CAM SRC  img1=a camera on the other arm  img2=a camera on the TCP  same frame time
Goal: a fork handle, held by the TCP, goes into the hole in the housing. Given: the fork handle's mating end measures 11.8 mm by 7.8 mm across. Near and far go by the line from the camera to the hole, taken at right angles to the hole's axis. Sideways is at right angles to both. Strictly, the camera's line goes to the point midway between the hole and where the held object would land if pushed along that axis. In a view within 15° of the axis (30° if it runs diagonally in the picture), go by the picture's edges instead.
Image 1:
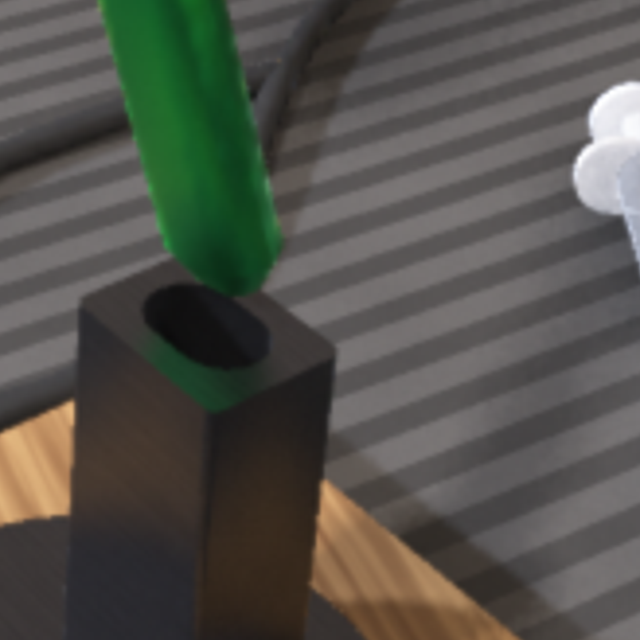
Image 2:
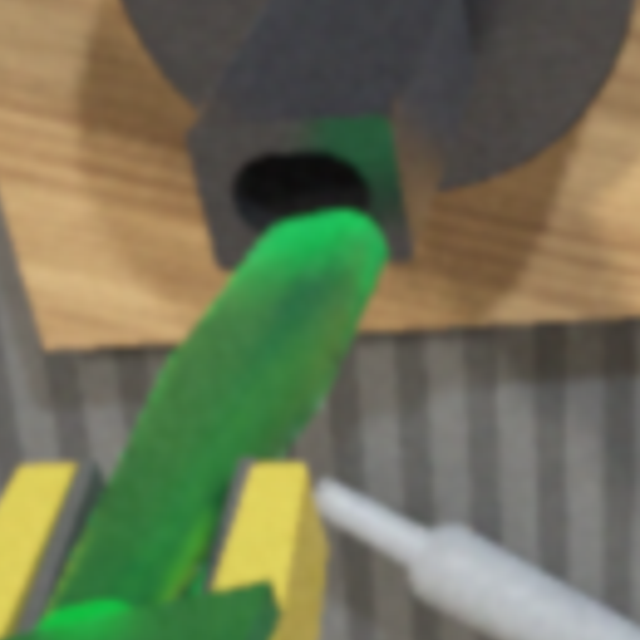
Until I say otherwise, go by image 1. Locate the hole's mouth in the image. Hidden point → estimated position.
[206, 325]
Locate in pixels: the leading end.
[231, 274]
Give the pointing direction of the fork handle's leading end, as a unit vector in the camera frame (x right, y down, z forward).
[0.25, 0.84, 0.48]
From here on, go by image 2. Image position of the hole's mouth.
[301, 196]
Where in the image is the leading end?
[326, 249]
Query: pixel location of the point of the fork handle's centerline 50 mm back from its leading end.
[235, 398]
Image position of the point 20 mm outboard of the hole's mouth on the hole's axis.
[252, 297]
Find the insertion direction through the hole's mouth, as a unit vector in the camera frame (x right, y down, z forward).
[-0.02, -0.51, 0.86]
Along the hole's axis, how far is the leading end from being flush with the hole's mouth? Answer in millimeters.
2 mm
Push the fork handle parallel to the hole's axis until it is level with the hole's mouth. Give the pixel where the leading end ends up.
[331, 237]
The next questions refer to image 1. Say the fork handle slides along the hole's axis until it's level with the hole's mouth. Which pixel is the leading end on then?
[229, 296]
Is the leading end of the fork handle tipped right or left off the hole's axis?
Right
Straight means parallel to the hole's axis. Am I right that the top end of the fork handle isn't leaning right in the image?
Yes
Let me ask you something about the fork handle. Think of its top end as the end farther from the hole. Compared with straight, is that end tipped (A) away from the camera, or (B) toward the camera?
B
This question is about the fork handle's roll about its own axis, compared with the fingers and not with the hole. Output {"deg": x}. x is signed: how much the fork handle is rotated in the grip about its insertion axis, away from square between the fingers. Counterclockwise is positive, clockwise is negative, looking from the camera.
{"deg": 11}
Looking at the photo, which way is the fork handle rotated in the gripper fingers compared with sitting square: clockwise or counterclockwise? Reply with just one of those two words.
counterclockwise
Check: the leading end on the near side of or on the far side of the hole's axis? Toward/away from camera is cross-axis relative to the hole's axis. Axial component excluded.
Far side
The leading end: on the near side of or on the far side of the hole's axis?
Far side
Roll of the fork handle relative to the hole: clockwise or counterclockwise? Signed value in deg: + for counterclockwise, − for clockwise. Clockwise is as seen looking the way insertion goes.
+7
